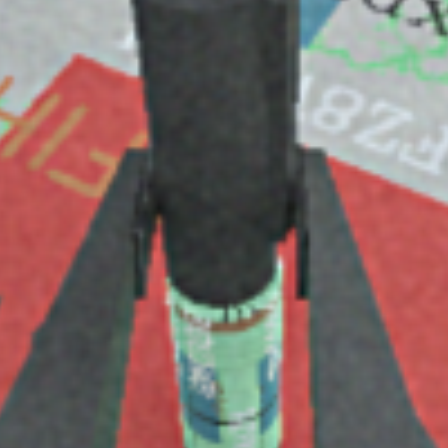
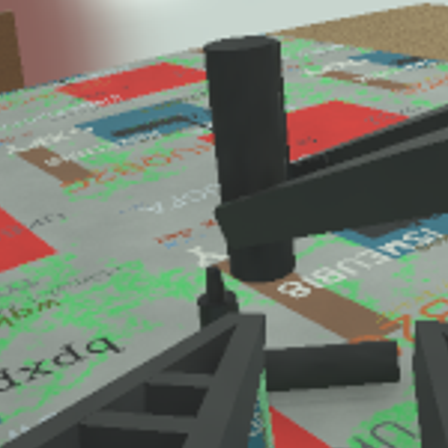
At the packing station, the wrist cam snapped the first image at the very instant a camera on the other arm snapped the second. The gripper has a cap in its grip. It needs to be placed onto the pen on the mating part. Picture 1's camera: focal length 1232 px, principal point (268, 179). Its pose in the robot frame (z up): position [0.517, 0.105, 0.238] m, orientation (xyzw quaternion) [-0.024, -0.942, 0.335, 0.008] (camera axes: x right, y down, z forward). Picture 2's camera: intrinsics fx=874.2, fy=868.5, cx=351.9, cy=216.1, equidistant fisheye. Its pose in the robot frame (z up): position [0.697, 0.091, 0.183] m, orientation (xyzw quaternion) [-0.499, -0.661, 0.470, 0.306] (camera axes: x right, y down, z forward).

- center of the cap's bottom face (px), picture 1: (221, 261)
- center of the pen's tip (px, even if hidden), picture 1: (220, 189)
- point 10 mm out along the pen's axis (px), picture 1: (218, 146)
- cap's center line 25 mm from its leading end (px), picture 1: (214, 150)
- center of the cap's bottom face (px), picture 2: (263, 268)
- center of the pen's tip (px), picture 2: (212, 268)
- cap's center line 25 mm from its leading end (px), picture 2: (252, 175)
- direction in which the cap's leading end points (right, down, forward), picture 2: [0.06, 0.92, 0.38]
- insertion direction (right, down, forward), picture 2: [0.06, 0.93, 0.37]
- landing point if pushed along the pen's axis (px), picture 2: (263, 273)
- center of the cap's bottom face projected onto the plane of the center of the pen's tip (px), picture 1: (221, 266)
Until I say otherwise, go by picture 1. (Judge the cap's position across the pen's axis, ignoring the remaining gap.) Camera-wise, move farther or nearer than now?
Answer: Farther
